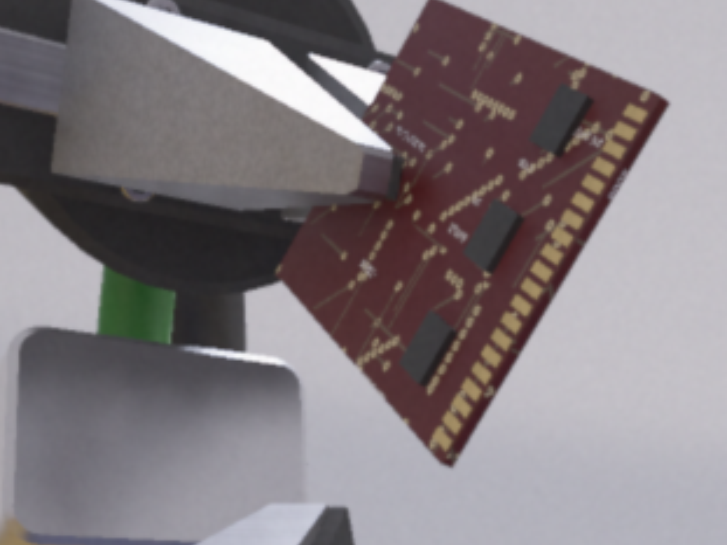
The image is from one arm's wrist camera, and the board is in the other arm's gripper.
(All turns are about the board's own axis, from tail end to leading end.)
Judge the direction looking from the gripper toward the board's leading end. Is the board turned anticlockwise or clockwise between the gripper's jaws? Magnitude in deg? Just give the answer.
Anticlockwise, 16°
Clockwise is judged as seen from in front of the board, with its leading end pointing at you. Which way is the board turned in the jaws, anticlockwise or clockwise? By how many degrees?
Clockwise, 16°
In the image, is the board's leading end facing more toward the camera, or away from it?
Toward
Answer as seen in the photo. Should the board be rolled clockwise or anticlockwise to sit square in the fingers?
Anticlockwise
